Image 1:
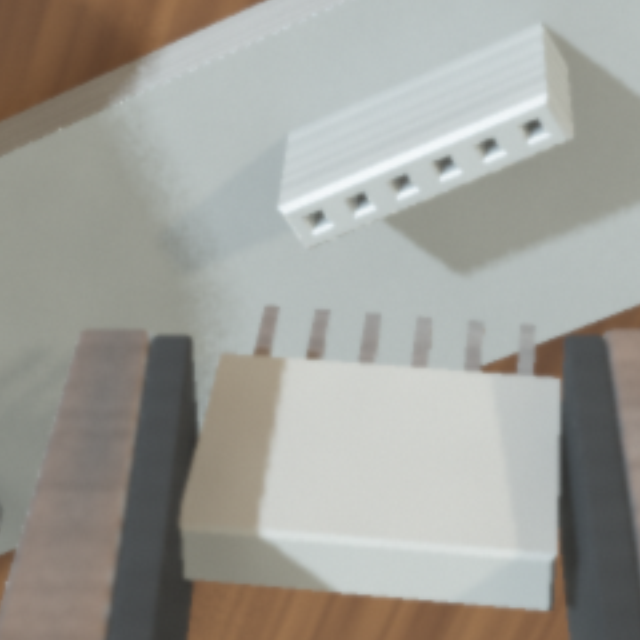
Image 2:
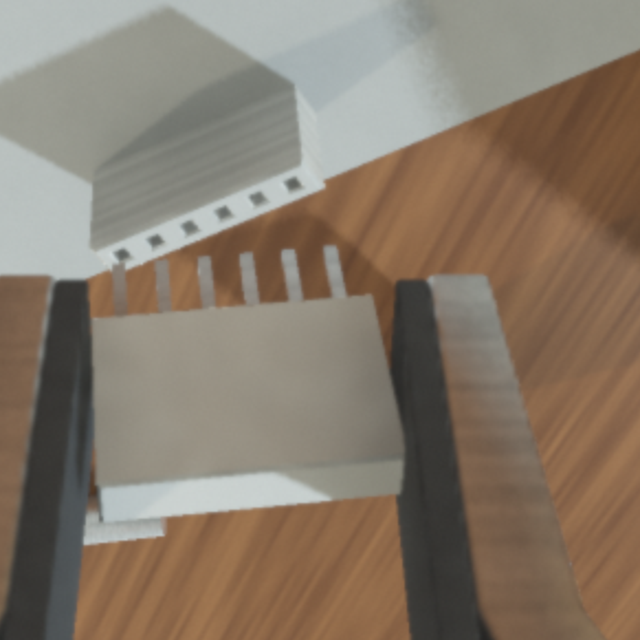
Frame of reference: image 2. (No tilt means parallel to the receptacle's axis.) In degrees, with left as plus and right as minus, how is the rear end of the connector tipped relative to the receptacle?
-4°
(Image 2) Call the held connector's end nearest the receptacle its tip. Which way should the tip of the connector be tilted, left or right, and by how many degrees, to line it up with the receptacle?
Right, 4 degrees
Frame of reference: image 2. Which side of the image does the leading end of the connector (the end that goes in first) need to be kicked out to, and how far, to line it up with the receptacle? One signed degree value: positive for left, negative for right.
-4°
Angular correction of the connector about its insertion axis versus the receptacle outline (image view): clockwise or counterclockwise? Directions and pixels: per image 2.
counterclockwise
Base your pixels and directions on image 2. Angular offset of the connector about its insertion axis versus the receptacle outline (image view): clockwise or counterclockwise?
clockwise
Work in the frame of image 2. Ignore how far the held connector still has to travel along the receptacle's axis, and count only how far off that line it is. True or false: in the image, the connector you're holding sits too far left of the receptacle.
False
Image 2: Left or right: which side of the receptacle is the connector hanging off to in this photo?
right
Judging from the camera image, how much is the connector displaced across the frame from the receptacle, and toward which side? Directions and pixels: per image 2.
1.5 mm toward the right
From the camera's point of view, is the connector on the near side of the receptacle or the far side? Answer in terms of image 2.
The near side.
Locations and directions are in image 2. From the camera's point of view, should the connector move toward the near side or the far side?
Toward the far side.
